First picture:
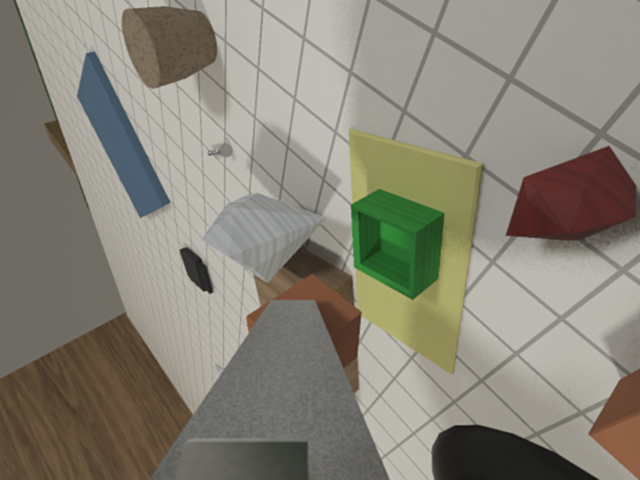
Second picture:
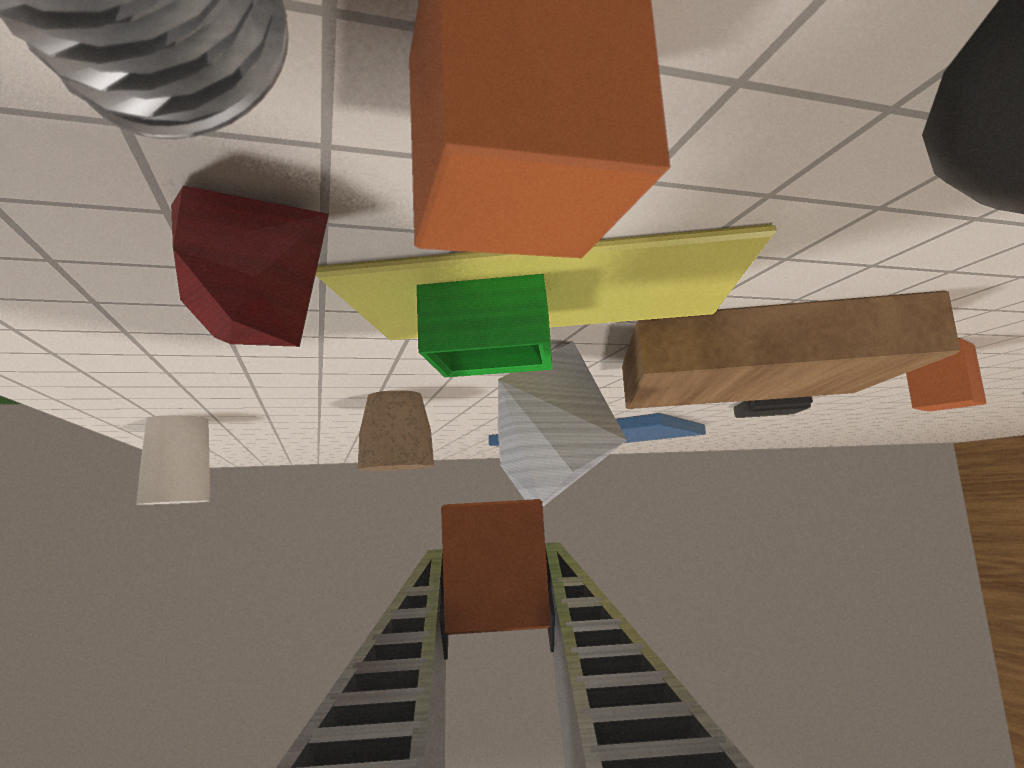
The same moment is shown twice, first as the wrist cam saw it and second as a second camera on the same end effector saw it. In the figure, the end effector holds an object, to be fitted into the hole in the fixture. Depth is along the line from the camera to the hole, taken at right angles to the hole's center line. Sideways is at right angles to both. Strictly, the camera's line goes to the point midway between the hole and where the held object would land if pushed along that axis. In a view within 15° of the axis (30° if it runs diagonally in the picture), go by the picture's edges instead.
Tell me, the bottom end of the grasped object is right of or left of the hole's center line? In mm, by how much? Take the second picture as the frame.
Left, 1 mm

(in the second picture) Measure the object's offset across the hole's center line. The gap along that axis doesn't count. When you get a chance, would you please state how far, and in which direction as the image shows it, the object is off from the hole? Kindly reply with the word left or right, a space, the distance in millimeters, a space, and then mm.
left 1 mm

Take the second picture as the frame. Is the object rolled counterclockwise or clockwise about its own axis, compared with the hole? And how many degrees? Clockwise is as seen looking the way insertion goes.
Clockwise, 7.3°

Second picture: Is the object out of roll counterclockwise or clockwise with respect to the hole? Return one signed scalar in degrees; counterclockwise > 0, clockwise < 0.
-7.3

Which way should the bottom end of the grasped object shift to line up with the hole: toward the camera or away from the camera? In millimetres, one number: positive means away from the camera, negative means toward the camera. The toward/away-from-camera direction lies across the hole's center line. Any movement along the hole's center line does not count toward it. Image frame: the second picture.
10

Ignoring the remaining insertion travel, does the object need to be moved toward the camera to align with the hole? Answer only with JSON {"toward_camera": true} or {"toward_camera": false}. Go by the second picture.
{"toward_camera": false}
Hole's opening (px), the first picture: (381, 252)
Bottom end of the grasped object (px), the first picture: (336, 314)
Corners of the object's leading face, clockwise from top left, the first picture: (314, 275), (361, 311), (357, 353), (314, 317)
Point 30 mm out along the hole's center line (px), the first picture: (316, 296)
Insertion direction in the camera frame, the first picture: [0.73, -0.43, 0.53]
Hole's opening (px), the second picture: (491, 361)
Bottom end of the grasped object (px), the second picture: (491, 501)
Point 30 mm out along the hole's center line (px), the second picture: (498, 494)
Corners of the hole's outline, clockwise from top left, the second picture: (431, 354), (537, 345), (542, 368), (451, 375)
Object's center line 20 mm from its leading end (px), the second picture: (496, 604)
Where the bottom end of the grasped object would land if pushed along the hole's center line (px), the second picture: (484, 351)
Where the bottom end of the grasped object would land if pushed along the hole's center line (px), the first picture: (405, 263)
